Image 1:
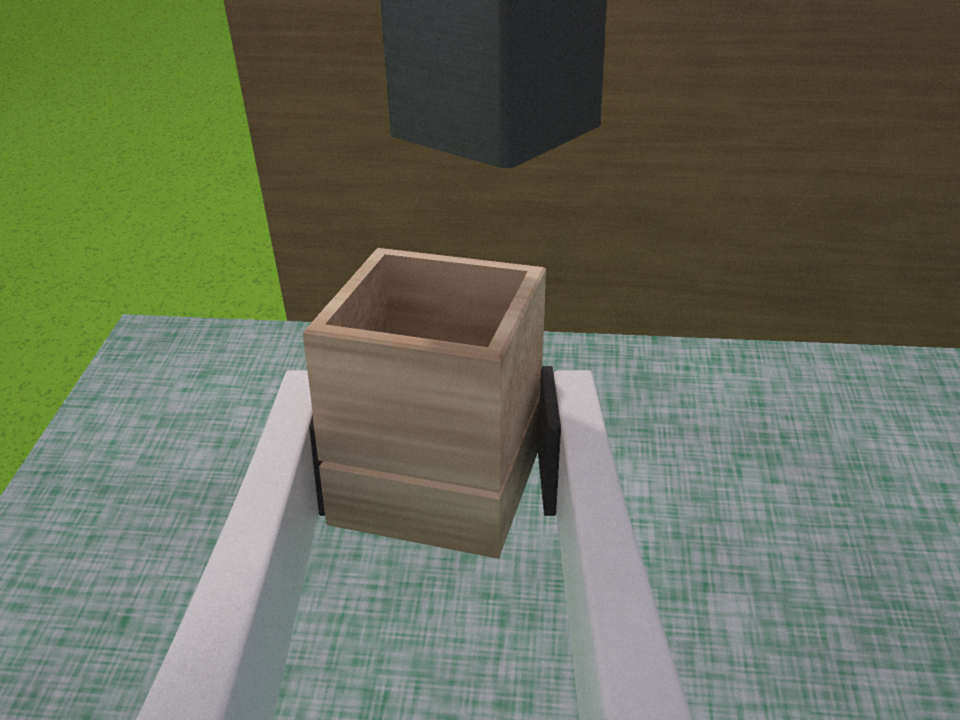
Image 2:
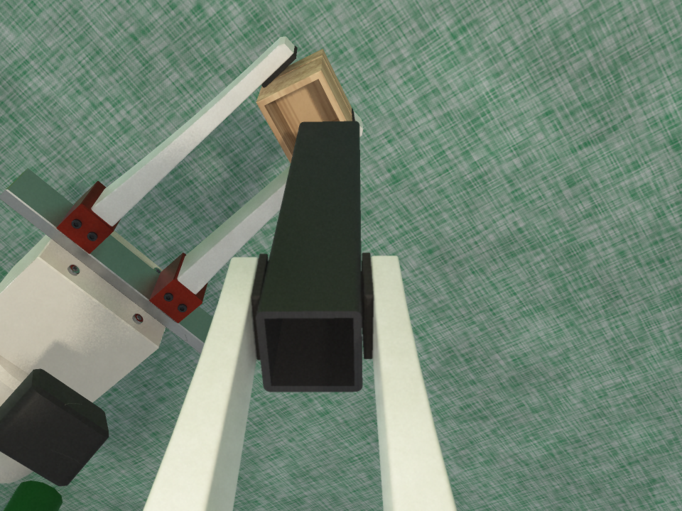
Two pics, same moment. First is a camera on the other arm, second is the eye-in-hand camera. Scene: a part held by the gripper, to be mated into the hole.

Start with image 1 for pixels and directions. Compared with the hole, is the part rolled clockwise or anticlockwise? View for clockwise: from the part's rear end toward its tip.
Clockwise
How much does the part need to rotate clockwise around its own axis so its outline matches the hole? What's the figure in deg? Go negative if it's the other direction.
-25
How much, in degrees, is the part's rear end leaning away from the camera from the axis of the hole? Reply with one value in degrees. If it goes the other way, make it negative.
-1
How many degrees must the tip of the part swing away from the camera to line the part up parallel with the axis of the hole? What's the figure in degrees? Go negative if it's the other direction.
-1
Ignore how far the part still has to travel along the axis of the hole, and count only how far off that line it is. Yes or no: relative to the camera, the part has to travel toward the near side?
Yes
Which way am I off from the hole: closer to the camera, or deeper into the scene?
Deeper into the scene.
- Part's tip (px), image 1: [496, 129]
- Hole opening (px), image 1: [431, 296]
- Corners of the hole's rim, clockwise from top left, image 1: [384, 254], [528, 271], [488, 347], [324, 324]
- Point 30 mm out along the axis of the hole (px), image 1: [423, 72]
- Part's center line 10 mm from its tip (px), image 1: [495, 49]
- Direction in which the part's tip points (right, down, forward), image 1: [0.02, 0.84, 0.54]
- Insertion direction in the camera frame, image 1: [0.01, 0.85, 0.53]
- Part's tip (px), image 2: [330, 150]
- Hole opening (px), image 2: [305, 119]
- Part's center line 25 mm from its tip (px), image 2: [327, 180]
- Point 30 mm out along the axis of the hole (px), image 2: [301, 149]
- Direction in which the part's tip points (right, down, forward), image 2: [0.02, -0.51, 0.86]
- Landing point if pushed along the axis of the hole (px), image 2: [330, 128]
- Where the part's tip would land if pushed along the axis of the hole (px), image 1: [495, 280]
